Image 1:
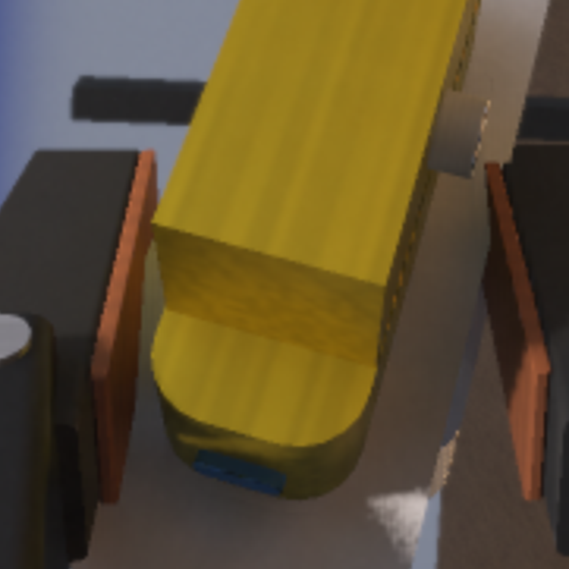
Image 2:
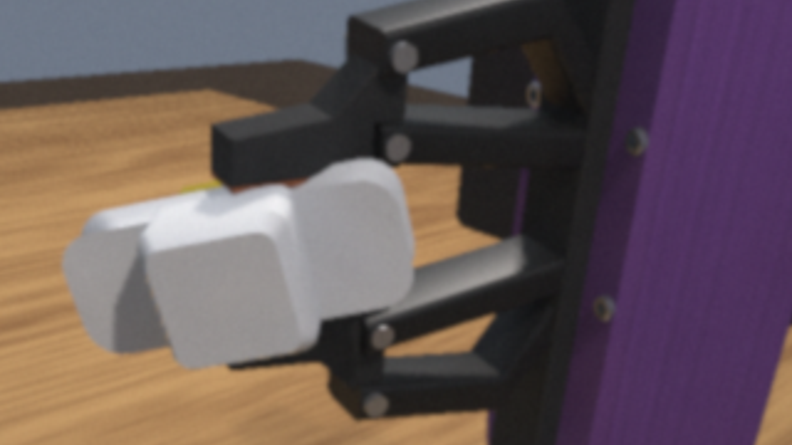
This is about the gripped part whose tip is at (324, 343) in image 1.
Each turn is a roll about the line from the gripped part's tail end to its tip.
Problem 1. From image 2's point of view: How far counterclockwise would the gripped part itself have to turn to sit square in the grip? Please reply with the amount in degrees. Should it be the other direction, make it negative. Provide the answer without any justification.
-17
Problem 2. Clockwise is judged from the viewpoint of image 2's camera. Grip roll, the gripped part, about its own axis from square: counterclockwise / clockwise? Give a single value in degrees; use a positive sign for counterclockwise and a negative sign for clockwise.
17
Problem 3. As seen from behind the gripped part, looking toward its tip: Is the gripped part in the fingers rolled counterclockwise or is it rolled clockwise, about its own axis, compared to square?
clockwise
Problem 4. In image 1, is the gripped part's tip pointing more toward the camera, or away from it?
away
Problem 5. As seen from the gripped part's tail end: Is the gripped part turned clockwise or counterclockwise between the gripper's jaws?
clockwise
